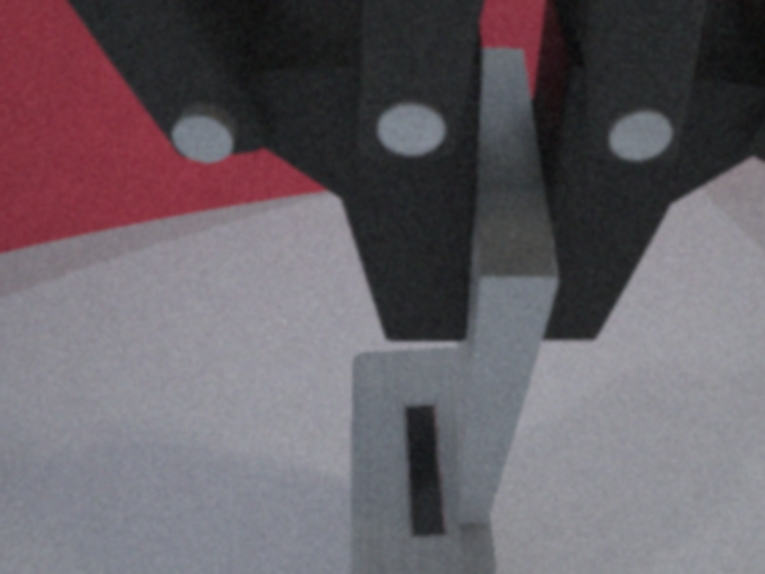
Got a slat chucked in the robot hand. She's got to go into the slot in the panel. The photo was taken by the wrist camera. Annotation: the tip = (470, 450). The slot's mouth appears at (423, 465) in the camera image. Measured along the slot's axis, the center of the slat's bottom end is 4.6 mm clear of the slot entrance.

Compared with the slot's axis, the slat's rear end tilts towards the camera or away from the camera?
Towards

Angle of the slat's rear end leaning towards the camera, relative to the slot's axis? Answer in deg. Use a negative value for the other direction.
10

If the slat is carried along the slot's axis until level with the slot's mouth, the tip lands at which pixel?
(470, 461)

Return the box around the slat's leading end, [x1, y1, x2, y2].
[455, 383, 486, 523]

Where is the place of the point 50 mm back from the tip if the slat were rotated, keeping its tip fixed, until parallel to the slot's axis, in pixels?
(482, 284)

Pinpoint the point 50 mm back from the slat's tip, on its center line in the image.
(485, 332)

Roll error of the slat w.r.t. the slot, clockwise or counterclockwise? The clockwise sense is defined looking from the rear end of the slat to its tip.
Clockwise

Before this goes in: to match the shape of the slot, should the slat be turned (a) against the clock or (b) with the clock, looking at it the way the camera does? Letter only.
a

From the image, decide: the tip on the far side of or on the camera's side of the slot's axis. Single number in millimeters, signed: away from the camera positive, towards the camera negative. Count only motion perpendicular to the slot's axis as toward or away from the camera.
1.1

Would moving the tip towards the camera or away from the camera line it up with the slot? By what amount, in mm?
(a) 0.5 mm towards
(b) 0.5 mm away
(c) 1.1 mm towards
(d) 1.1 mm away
c

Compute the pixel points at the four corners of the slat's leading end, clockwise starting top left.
(455, 383), (482, 383), (486, 523), (457, 523)
